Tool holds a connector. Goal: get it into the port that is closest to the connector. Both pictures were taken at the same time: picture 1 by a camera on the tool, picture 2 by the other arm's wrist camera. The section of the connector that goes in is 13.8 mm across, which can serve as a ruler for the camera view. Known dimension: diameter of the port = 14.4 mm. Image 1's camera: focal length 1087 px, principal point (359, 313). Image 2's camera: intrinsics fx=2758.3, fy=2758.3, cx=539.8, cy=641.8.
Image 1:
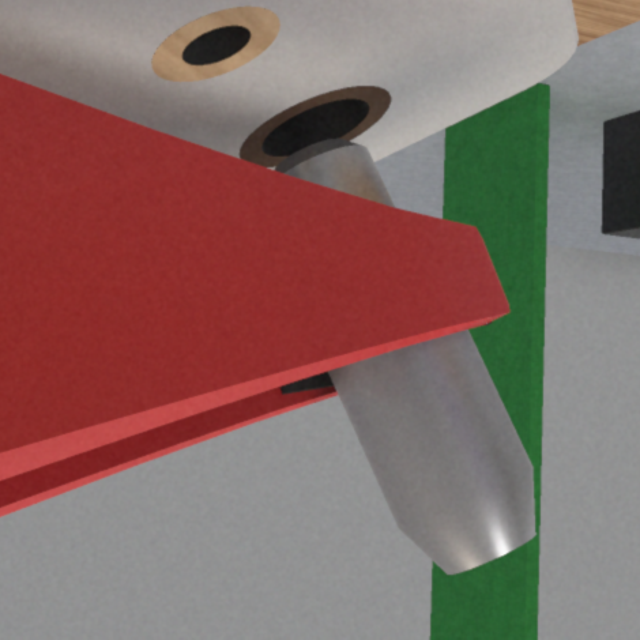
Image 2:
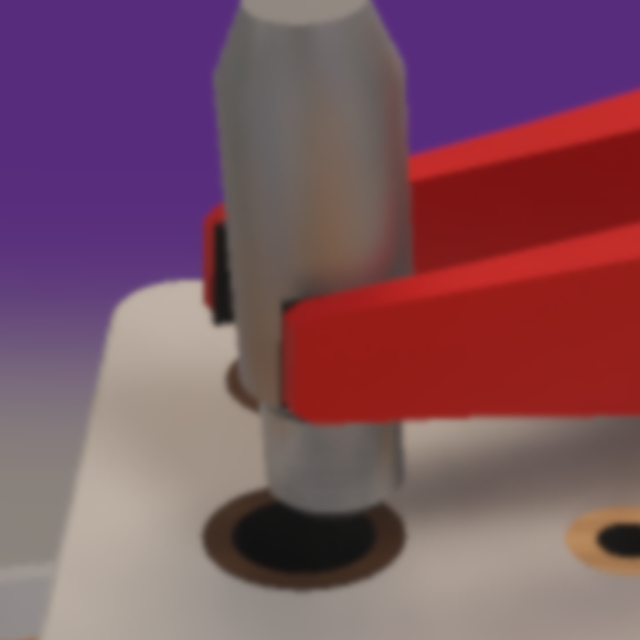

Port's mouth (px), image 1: (315, 128)
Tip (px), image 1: (309, 158)
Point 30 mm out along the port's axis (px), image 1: (407, 350)
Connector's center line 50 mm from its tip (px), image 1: (486, 542)
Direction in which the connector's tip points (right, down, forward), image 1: [-0.41, -0.90, 0.14]
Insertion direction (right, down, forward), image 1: [-0.37, -0.91, 0.17]
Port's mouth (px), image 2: (304, 535)
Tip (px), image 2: (336, 491)
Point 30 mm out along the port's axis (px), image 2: (299, 261)
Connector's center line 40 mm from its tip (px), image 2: (312, 118)
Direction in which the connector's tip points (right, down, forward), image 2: [0.01, 0.81, 0.59]
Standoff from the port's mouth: 4.2 mm
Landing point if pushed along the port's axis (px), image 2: (337, 527)
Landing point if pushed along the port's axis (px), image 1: (296, 127)
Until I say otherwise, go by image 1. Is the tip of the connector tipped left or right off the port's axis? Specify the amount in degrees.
Left, 2 degrees
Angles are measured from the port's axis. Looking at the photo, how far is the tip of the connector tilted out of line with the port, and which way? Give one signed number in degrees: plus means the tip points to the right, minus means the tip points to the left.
-2°
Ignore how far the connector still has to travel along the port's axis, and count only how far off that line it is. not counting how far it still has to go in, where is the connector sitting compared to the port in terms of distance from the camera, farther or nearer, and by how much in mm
nearer, 2.8 mm
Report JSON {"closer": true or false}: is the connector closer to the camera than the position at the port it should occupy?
{"closer": true}
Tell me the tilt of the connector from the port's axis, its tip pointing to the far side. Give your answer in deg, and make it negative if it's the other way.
-2
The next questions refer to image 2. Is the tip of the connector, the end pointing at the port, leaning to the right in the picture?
Yes
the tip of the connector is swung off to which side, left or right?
right
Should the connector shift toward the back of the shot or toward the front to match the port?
Toward the front
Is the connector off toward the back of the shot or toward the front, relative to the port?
Toward the back
